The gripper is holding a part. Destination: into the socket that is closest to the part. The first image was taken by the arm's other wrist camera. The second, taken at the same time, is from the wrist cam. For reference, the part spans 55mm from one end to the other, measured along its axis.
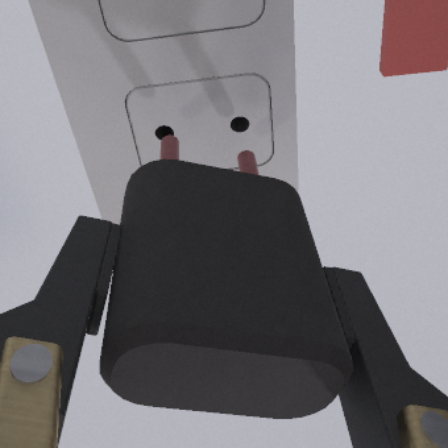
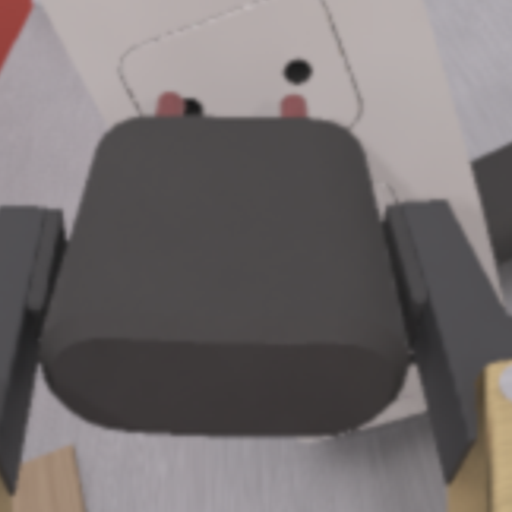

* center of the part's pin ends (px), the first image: (208, 148)
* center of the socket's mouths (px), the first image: (202, 128)
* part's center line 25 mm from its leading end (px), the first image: (215, 226)
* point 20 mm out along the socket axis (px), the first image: (203, 182)
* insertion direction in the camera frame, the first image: [-0.01, -0.53, 0.85]
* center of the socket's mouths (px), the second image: (243, 91)
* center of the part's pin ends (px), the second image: (232, 103)
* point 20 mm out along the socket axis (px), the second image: (246, 162)
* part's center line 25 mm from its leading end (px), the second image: (229, 205)
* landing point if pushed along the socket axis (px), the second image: (231, 84)
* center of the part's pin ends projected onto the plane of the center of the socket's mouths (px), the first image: (207, 134)
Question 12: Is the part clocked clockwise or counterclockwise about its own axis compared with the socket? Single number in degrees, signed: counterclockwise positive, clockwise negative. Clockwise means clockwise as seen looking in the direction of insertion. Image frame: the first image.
-23
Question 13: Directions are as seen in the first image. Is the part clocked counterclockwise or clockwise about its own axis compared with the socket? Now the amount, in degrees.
23° clockwise
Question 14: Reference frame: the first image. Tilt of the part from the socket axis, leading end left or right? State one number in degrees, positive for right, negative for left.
-1
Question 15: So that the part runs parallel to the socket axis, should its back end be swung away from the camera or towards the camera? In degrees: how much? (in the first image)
0°
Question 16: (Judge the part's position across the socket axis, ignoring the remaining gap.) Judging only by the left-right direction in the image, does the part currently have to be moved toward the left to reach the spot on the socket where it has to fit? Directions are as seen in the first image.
Yes
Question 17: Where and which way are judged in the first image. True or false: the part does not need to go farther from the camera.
True
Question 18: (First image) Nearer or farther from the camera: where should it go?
nearer
